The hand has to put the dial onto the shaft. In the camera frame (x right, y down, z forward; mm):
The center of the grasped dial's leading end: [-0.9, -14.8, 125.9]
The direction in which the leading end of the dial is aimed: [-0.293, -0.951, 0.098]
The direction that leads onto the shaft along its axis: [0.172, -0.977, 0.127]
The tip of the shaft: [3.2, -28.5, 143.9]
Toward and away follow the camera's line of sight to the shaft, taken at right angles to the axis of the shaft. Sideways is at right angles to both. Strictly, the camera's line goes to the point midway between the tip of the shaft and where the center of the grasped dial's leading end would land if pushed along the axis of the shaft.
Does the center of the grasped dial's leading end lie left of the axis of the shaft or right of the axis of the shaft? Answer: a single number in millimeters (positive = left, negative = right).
+2
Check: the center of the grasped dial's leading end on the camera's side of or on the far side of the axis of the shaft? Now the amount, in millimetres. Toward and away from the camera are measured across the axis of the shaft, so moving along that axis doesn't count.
camera's side, 16 mm
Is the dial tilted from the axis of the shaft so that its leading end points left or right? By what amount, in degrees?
left, 27 degrees
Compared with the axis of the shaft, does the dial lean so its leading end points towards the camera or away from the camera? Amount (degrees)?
0 degrees
